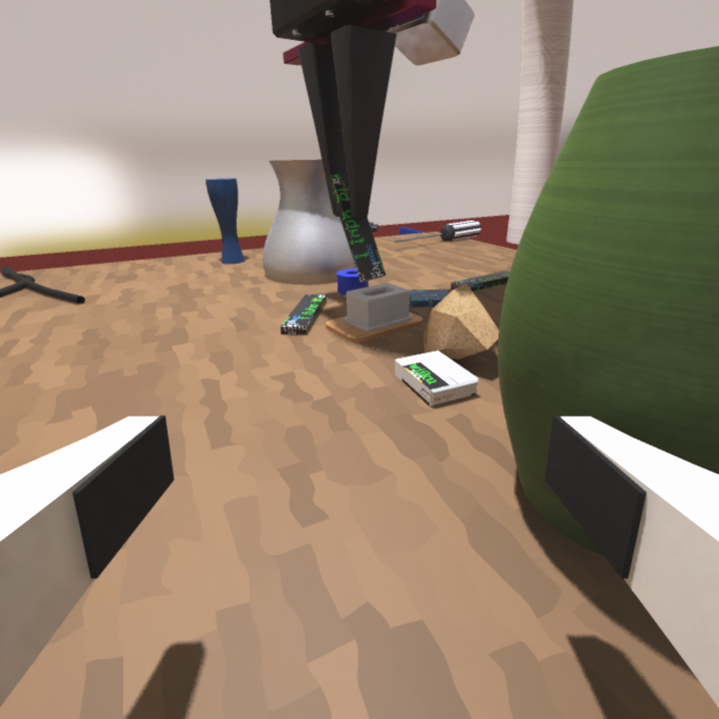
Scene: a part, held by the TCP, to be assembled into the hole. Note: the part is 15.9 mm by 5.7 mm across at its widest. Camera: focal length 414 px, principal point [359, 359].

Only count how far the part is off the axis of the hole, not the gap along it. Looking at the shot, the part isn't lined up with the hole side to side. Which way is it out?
Left

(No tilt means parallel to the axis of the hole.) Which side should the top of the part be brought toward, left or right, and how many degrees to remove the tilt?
Right, 18°

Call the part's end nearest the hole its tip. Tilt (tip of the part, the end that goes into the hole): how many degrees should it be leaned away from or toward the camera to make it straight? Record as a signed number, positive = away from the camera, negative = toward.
24°

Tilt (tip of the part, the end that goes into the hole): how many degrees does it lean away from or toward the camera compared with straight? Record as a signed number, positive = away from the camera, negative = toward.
-24°
